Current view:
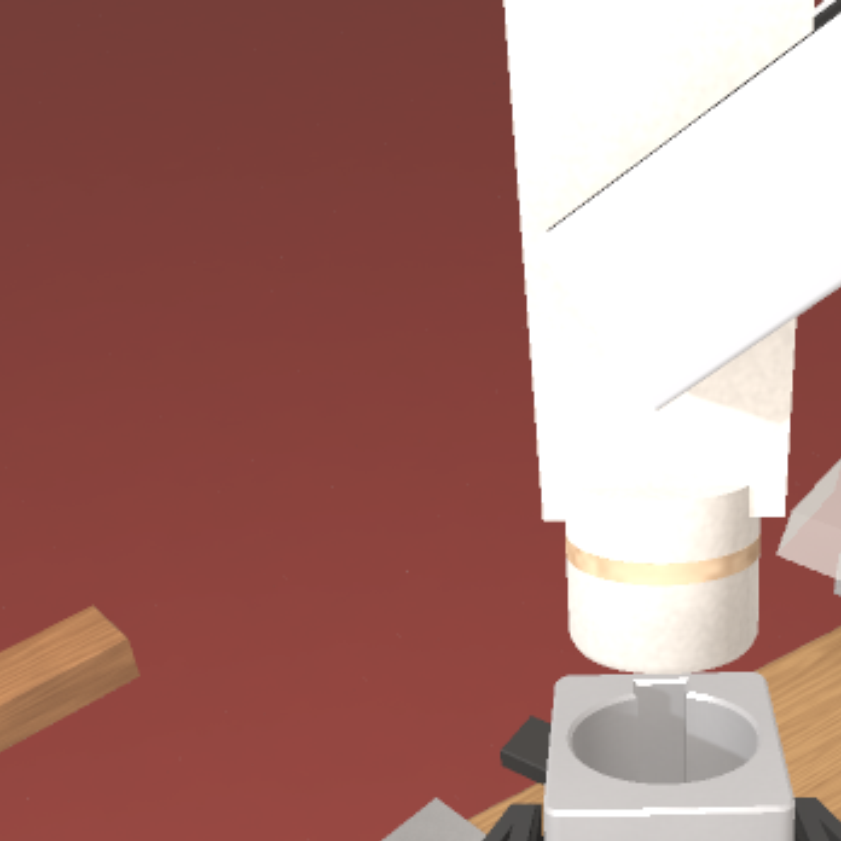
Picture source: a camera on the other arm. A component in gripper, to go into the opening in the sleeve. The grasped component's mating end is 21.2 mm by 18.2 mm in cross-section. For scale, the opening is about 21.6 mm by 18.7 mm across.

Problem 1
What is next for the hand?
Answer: It's lined up and straight, so guide it straight in.
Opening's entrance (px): (664, 734)
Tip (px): (663, 635)
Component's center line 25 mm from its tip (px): (661, 381)
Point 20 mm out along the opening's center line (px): (662, 546)
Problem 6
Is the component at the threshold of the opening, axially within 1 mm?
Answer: No
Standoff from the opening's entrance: 10.8 mm
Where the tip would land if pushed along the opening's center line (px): (664, 734)
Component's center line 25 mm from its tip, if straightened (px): (661, 381)
